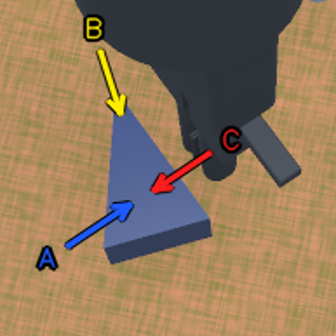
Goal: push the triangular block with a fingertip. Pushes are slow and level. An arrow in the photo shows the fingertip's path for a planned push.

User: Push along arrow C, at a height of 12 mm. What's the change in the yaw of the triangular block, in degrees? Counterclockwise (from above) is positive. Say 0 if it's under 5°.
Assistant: 0

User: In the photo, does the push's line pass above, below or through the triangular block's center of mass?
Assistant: Through it

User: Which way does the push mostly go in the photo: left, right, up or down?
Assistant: left

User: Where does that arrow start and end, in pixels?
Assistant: From (209, 153) to (155, 189)
